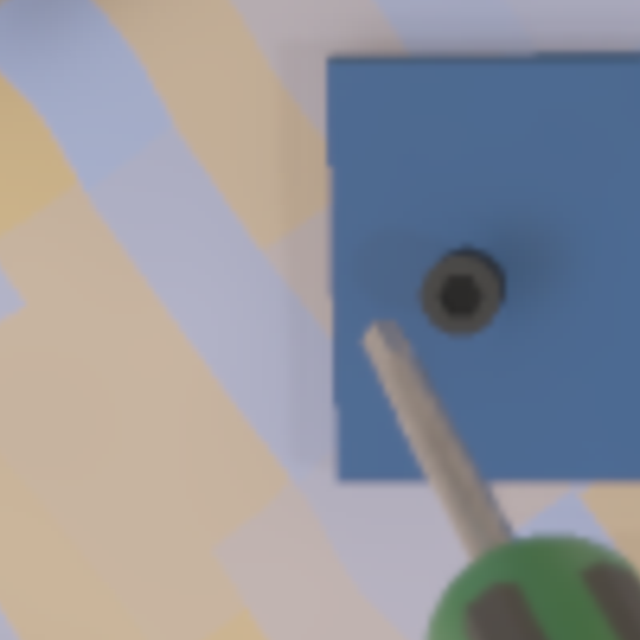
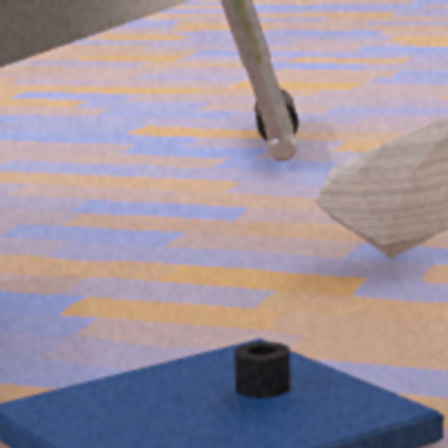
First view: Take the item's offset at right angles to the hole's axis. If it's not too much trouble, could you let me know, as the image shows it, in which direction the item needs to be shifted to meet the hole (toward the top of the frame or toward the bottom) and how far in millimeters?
Toward the bottom of the frame, 1.0 mm

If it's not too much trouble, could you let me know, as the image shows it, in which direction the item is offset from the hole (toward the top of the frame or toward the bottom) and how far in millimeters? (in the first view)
Toward the top of the frame, 1.0 mm

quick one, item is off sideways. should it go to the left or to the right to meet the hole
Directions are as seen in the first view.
to the right

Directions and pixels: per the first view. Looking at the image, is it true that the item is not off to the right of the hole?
Yes

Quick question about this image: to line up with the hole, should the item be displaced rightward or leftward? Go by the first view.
It should be displaced rightward.

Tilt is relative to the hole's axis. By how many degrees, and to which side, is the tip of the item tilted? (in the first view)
16° to the left

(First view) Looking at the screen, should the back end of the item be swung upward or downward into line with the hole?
upward

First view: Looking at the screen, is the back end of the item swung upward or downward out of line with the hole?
downward

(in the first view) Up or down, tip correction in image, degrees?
Down 7°
